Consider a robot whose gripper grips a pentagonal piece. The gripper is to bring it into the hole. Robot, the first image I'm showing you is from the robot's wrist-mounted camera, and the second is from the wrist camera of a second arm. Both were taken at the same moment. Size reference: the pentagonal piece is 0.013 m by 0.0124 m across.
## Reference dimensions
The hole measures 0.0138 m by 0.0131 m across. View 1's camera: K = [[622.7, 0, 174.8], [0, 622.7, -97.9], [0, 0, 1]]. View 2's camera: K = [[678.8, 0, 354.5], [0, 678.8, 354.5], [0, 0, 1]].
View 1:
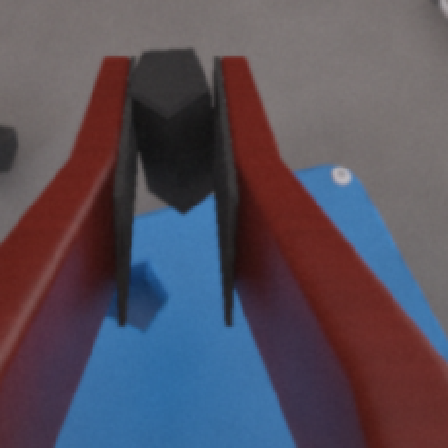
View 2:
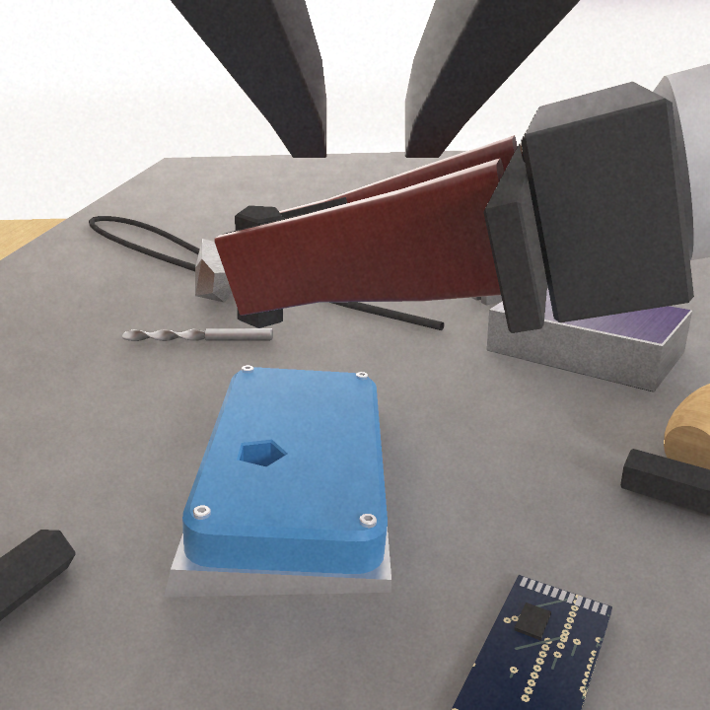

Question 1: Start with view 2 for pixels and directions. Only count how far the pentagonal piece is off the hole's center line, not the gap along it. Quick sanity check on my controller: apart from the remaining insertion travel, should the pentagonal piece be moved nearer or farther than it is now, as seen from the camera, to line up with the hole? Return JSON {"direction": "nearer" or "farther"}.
{"direction": "nearer"}

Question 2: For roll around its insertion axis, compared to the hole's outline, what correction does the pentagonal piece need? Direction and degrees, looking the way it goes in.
Counterclockwise 16°

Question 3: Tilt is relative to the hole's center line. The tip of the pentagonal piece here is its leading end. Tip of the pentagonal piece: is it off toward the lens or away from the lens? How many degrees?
Away from the lens, 7°

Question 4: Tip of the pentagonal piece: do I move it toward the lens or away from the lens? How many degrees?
Toward the lens, 7°
